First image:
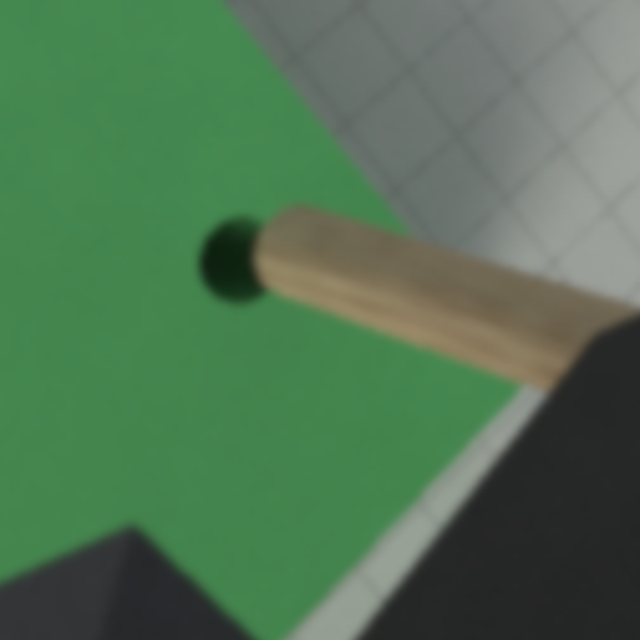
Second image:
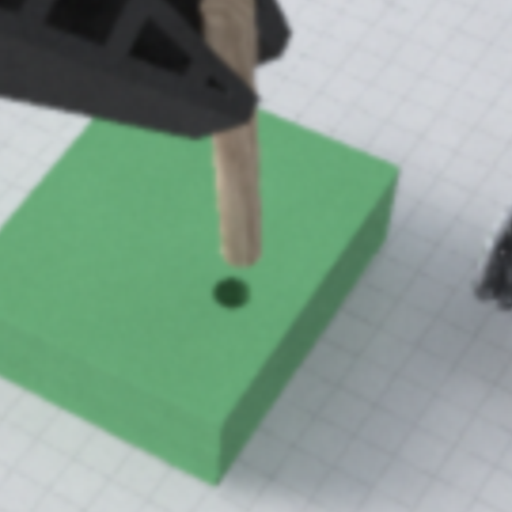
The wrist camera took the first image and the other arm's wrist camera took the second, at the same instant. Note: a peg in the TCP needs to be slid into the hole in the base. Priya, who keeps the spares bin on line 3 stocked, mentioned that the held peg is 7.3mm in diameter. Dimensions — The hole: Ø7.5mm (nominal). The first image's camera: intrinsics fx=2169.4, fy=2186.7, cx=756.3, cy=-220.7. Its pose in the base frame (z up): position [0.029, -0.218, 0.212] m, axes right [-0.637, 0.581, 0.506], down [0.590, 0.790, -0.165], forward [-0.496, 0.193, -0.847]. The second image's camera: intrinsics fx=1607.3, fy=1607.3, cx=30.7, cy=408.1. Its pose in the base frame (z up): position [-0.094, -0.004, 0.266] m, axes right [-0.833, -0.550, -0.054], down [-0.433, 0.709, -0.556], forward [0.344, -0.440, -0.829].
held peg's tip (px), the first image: (295, 249)
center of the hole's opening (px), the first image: (240, 260)
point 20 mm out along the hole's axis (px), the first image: (317, 265)
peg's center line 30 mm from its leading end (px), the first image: (502, 319)
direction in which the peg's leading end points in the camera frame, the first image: [-0.66, 0.00, 0.76]
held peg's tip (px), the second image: (242, 250)
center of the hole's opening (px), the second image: (232, 292)
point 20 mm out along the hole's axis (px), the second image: (237, 224)
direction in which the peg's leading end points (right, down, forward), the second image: [0.15, 0.35, 0.92]
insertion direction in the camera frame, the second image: [0.05, 0.56, 0.83]
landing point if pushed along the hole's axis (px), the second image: (238, 293)
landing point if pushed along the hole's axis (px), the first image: (247, 247)
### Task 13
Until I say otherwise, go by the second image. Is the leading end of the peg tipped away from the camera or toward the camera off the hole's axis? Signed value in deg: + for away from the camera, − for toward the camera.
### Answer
13
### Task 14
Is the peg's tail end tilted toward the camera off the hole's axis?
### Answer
yes
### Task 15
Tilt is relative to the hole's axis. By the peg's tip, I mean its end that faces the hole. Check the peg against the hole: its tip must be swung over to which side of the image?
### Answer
Left
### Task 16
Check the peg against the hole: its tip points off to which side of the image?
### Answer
Right
